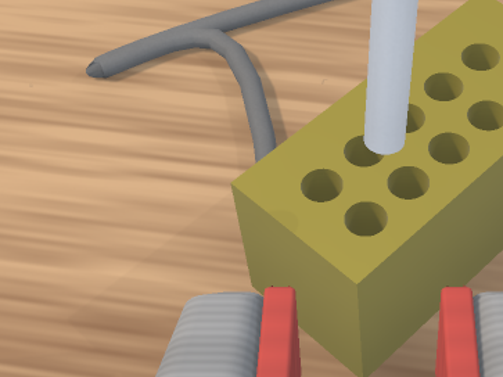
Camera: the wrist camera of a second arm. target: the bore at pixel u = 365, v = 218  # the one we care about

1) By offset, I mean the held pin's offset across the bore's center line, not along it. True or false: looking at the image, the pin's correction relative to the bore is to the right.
False

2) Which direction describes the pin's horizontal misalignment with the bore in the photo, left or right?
Right

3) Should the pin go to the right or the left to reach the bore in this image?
The left

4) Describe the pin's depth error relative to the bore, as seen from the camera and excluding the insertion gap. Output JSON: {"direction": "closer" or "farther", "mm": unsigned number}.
{"direction": "farther", "mm": 2.9}

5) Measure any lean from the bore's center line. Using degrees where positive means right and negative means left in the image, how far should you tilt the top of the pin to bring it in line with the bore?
-4.3°

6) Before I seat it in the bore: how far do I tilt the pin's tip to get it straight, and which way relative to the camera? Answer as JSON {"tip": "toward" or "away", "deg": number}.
{"tip": "away", "deg": 6.2}

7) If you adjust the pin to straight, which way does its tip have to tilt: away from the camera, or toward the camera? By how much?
Away from the camera, 6.2 degrees

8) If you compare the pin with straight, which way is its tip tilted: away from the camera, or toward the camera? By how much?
Toward the camera, 6.2 degrees
